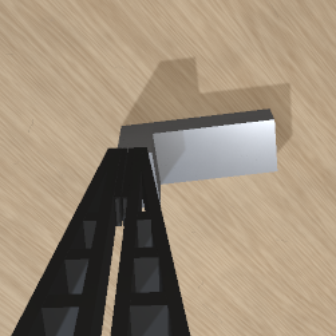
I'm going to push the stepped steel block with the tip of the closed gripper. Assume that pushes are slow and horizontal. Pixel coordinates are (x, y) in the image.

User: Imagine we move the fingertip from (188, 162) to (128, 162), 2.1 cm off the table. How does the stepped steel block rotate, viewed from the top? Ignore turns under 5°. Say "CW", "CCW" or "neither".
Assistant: neither
